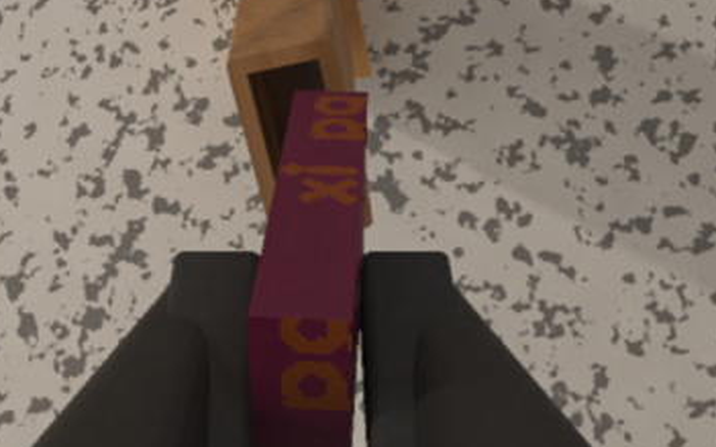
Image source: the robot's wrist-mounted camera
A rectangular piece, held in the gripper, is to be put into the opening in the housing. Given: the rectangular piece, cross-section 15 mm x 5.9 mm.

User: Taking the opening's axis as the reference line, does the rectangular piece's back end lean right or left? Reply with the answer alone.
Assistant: Left
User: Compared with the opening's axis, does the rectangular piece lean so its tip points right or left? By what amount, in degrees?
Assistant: Right, 5 deg
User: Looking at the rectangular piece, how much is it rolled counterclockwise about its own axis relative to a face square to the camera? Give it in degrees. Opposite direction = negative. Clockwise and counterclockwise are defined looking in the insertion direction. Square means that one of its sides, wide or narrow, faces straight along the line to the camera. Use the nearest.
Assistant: +6
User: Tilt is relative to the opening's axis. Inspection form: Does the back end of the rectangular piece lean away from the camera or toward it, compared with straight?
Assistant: The back end leans 3° away from the camera.
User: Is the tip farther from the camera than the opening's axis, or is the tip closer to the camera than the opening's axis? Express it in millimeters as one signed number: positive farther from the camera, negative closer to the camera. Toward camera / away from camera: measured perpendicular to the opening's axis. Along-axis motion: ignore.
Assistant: -0.5
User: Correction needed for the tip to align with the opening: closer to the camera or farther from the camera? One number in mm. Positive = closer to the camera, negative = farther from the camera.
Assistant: -0.5
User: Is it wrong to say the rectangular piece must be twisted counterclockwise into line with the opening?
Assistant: No
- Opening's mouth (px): (302, 146)
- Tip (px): (330, 173)
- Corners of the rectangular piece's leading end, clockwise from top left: (294, 90), (367, 92), (363, 250), (296, 248)
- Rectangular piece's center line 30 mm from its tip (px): (302, 407)
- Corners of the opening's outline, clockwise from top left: (246, 73), (318, 58), (354, 214), (286, 228)
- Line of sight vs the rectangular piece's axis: 28 deg
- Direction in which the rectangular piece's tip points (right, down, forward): [0.07, -0.51, 0.86]
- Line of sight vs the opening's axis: 23 deg
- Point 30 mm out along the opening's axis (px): (302, 325)
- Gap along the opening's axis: 7.3 mm
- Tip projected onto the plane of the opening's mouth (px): (328, 140)
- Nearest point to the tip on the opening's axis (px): (302, 180)
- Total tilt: 6 deg
